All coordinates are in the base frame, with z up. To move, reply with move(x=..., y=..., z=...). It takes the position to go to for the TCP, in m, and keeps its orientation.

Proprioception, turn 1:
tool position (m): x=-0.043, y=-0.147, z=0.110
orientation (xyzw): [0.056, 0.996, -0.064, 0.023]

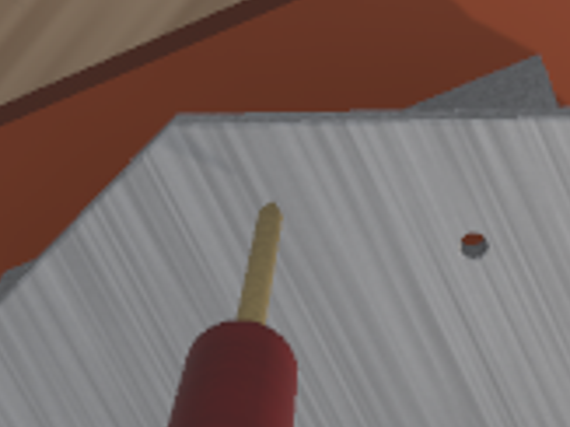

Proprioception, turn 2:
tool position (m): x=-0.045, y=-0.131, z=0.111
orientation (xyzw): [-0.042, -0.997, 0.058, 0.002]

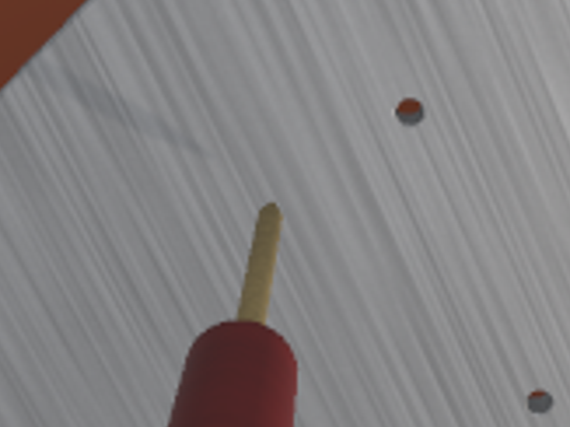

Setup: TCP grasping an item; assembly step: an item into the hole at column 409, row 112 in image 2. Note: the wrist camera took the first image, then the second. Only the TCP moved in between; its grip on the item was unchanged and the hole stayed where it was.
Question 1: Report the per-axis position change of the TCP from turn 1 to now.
x=-0.002, y=0.016, z=0.001
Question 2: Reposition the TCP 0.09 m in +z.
move(x=-0.045, y=-0.131, z=0.201)
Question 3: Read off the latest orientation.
[-0.042, -0.997, 0.058, 0.002]
